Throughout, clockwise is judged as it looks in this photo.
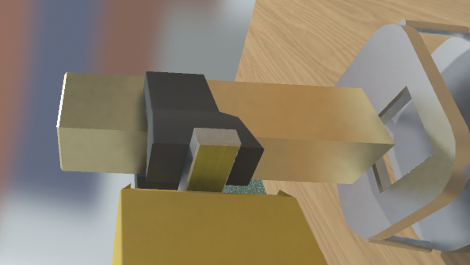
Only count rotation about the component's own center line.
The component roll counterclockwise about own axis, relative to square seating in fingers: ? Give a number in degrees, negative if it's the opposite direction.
-10
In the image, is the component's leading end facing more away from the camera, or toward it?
away
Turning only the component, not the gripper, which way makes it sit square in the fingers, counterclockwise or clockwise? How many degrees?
10° counterclockwise
